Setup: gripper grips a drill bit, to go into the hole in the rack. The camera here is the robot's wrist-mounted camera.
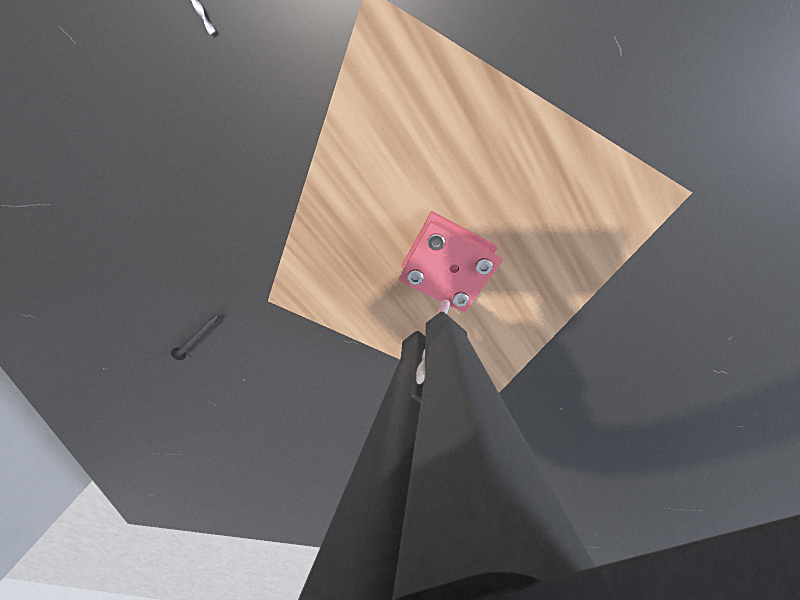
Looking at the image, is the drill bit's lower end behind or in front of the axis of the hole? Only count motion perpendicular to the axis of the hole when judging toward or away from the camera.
Behind
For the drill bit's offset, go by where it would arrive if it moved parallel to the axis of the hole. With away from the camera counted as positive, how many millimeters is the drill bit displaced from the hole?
11 mm
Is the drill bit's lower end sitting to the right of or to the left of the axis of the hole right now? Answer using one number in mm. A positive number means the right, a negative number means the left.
-4
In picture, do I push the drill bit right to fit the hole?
Yes
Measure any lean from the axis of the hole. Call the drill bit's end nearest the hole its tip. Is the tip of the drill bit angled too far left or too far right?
Too far right
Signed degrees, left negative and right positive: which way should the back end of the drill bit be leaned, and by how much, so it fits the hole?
+7°
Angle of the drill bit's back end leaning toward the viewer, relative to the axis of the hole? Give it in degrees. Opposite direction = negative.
10
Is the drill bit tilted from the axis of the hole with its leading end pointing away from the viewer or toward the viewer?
Away
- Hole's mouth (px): (454, 268)
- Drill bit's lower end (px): (445, 303)
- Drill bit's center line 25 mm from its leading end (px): (436, 330)
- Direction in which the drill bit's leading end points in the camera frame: [0.24, -0.37, 0.90]
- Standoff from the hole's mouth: 8 mm
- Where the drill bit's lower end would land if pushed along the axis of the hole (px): (445, 293)
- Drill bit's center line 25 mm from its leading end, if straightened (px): (446, 340)
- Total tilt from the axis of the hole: 12 deg
